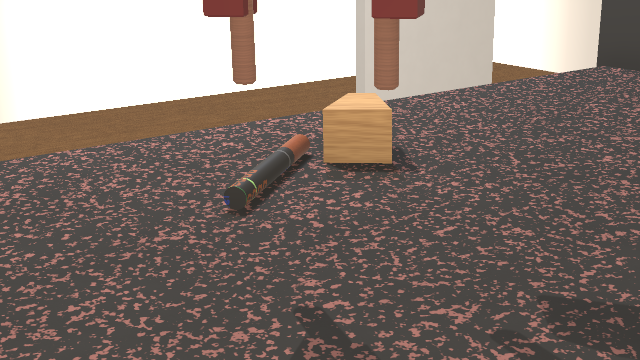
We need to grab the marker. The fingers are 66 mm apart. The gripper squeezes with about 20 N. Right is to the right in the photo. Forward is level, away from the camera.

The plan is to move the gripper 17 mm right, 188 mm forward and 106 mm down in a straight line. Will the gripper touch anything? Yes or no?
Yes
